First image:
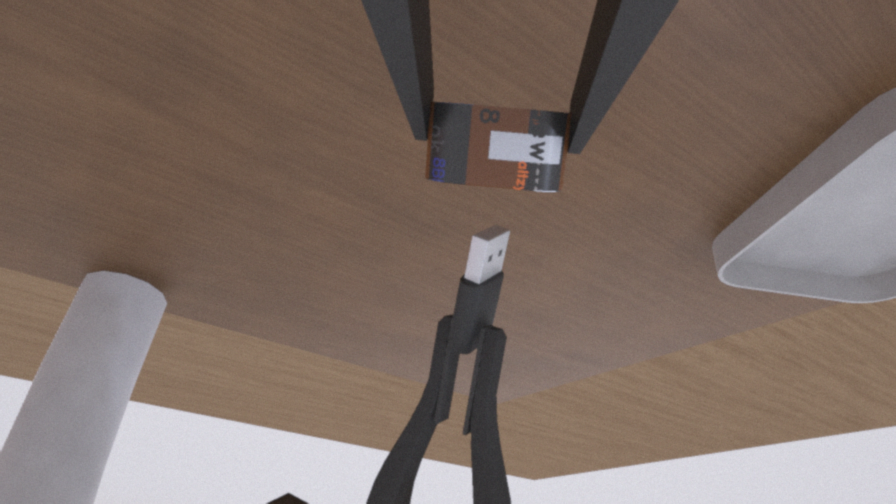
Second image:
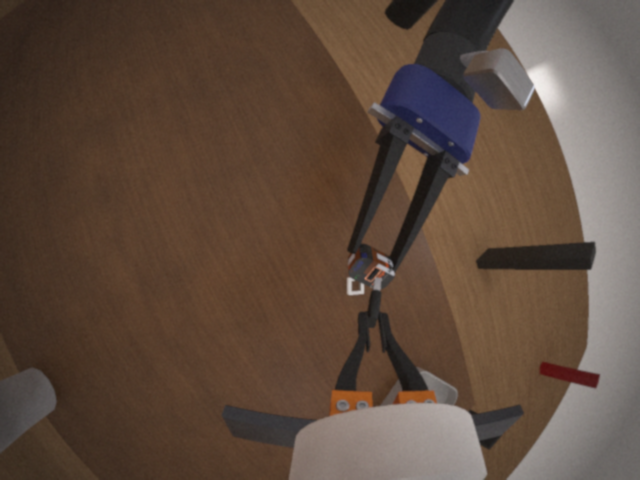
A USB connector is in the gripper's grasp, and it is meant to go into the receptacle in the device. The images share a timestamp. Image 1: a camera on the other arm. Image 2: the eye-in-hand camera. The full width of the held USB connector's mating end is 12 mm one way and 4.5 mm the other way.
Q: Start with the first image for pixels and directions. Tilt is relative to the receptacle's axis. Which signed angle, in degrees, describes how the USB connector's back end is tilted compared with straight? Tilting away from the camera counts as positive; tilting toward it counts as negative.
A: +10°
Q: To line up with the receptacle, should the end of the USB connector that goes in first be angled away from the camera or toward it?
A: away
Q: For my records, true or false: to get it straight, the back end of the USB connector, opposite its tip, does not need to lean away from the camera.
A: True
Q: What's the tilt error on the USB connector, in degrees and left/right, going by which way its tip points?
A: 6° right
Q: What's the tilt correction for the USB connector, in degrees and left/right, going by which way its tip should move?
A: 6° left
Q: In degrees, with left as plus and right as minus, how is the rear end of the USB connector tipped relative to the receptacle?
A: +6°
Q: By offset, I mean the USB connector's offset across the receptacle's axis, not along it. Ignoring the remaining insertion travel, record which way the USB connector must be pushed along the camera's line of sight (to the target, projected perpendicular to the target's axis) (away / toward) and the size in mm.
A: Away, 2.3 mm
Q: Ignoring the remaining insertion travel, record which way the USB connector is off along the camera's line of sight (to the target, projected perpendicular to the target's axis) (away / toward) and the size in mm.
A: Toward, 2.3 mm
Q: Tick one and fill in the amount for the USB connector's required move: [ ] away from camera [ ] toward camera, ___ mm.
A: Away from camera, 2.3 mm
